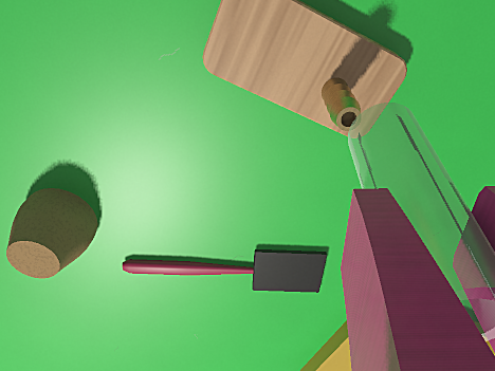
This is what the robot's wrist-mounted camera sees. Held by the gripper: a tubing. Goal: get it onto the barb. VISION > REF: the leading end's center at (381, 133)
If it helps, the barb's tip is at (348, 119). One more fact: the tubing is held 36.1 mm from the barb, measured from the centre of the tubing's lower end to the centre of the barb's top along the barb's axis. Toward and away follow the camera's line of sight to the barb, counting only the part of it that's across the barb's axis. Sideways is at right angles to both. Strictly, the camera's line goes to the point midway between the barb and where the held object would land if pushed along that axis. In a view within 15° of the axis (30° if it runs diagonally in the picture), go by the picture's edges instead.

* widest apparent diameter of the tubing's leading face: 72 px
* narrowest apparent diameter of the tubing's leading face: 55 px
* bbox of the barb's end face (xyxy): [336, 107, 361, 130]
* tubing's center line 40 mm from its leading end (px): (435, 256)
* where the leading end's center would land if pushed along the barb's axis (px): (351, 86)

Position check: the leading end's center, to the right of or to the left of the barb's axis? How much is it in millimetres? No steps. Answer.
right, 6 mm

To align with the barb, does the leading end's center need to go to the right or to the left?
left

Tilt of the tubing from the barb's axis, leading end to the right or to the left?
right

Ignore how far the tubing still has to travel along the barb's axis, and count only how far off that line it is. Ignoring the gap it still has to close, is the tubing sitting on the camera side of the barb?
Yes

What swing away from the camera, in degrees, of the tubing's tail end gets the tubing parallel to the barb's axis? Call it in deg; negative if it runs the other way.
-5

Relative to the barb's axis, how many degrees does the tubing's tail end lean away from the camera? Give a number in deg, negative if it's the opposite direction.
5
